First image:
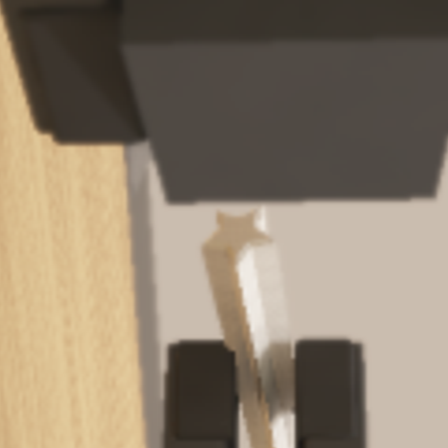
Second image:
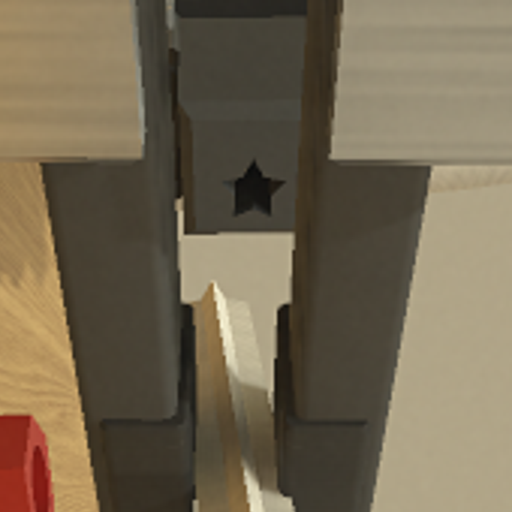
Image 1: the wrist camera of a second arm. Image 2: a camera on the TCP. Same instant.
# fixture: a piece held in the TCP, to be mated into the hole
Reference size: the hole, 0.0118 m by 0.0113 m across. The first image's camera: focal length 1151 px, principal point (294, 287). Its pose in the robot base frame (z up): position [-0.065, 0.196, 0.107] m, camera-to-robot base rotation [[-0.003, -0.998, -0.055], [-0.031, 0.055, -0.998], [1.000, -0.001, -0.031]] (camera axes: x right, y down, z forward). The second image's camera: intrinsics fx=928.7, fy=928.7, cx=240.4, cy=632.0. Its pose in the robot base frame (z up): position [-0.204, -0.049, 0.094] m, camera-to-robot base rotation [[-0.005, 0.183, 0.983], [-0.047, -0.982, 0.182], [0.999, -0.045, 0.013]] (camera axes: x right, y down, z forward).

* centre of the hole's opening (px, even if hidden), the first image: (286, 91)
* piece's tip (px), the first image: (237, 231)
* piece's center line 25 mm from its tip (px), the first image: (255, 320)
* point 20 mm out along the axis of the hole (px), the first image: (289, 169)
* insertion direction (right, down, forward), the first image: [-0.01, -0.35, -0.94]
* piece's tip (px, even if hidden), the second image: (213, 312)
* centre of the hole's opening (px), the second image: (253, 191)
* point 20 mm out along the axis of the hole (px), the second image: (257, 256)
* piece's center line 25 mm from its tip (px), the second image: (224, 389)
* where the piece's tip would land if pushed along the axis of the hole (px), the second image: (210, 185)
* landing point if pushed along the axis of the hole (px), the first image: (218, 102)

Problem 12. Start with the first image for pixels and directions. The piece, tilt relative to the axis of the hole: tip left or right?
left

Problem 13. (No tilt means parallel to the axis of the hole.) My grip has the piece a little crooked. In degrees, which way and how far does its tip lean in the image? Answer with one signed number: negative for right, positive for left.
2°

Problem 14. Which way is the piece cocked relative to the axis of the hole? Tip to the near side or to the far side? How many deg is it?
far side, 13 degrees

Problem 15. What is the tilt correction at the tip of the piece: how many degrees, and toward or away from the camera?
13° toward the camera
